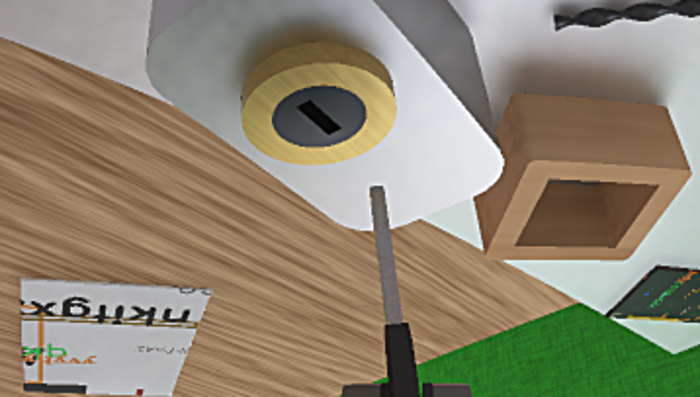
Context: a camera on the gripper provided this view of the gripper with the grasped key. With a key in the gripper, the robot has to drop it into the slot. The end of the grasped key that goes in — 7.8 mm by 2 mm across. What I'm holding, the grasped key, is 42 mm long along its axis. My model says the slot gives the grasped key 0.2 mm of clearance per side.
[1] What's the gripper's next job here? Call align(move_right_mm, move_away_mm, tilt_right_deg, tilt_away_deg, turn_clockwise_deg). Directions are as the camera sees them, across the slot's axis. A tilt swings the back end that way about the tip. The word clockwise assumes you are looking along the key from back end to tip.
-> align(-7.1, -10.1, 0, 0, -31)
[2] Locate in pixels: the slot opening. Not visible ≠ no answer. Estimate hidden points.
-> (319, 117)
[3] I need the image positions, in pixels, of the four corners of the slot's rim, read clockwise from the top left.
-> (295, 107), (309, 99), (342, 128), (328, 135)
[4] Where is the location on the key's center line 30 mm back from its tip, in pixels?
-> (400, 369)
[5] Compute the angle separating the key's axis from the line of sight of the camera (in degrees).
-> 53.8 degrees
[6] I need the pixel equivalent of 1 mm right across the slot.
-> 6.9
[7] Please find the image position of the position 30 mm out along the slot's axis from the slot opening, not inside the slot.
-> (336, 293)
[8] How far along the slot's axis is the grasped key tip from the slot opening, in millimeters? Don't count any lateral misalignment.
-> 7.2 mm
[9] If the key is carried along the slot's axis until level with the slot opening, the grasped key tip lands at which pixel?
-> (371, 154)
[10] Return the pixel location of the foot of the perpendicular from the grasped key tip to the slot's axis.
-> (322, 154)
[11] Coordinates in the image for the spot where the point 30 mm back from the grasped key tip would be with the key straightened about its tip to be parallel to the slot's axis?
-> (400, 369)
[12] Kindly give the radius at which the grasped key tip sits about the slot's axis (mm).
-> 12.4 mm
